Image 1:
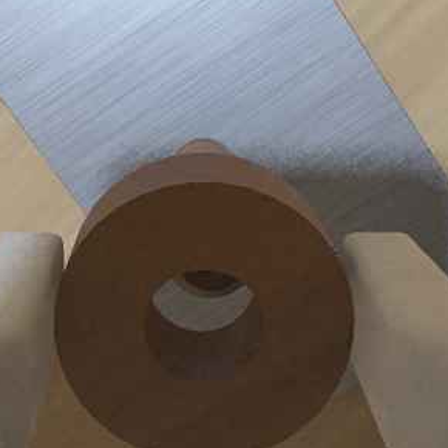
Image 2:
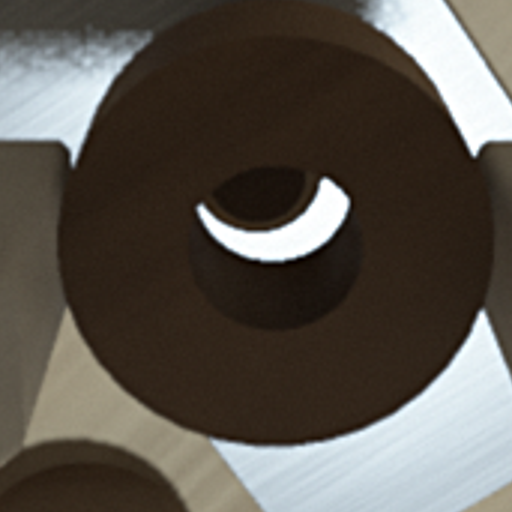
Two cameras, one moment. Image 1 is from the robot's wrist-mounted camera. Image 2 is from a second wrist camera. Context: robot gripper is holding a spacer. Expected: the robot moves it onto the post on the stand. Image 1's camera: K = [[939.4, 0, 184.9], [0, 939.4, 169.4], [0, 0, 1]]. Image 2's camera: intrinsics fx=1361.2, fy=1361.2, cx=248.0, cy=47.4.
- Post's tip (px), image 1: (210, 259)
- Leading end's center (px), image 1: (201, 281)
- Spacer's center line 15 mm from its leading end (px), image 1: (203, 324)
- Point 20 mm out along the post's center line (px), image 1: (215, 312)
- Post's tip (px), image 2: (257, 177)
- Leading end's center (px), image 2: (272, 186)
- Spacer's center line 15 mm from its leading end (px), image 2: (275, 245)
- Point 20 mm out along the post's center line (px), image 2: (258, 253)
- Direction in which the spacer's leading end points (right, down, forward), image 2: [0.00, -0.23, 0.97]
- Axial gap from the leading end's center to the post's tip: 0.6 cm
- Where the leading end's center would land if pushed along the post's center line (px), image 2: (271, 166)
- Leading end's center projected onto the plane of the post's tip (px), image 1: (201, 266)
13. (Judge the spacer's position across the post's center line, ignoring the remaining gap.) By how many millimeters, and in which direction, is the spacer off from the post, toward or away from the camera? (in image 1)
1 mm away from the camera
